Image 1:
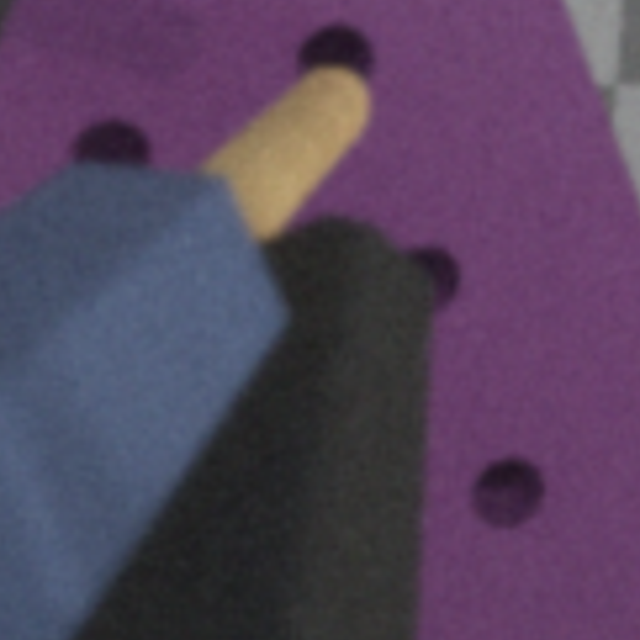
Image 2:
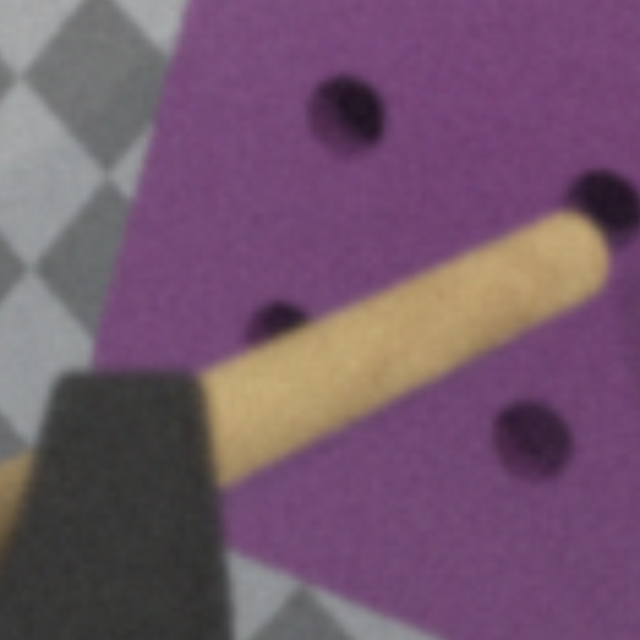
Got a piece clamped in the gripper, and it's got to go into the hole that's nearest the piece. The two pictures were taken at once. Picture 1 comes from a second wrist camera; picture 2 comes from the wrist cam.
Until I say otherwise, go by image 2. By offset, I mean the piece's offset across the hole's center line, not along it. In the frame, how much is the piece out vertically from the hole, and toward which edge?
0.6 mm, toward the bottom edge
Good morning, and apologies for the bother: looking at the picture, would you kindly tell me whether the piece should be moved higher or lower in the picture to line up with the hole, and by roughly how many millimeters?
Higher, by 0.6 mm
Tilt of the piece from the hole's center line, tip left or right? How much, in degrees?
18° right
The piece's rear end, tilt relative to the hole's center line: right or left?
Left
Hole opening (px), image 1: (335, 62)
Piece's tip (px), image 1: (329, 108)
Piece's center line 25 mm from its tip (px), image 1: (242, 195)
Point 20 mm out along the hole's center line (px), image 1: (353, 211)
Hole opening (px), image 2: (602, 211)
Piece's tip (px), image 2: (570, 256)
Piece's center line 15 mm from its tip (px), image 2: (389, 344)
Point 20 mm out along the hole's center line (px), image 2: (495, 334)
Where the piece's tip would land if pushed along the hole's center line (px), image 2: (599, 223)
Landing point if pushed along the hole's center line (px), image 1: (324, 66)
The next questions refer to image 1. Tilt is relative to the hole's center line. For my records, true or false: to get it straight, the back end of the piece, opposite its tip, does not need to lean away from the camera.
False
